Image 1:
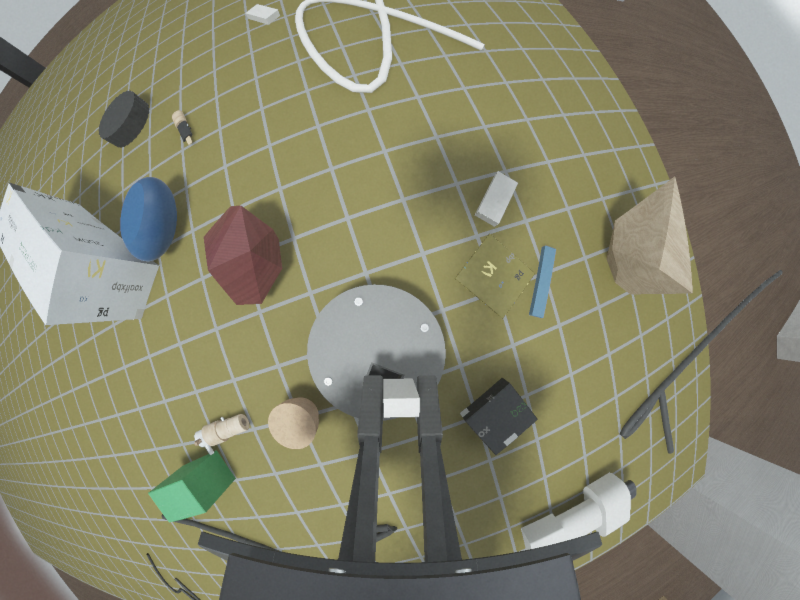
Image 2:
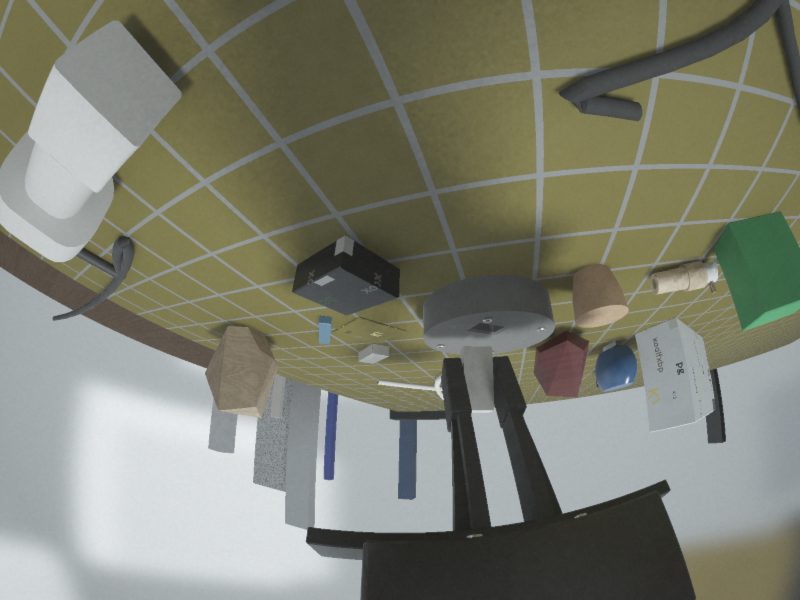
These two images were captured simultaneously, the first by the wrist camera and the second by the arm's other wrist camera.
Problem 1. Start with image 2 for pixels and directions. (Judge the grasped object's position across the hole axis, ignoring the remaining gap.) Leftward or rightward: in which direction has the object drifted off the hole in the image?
Leftward
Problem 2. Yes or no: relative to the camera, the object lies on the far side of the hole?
No
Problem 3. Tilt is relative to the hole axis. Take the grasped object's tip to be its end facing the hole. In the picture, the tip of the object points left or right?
right
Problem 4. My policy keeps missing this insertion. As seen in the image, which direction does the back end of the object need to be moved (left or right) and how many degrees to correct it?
Right, 2 degrees
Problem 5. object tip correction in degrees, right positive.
-2
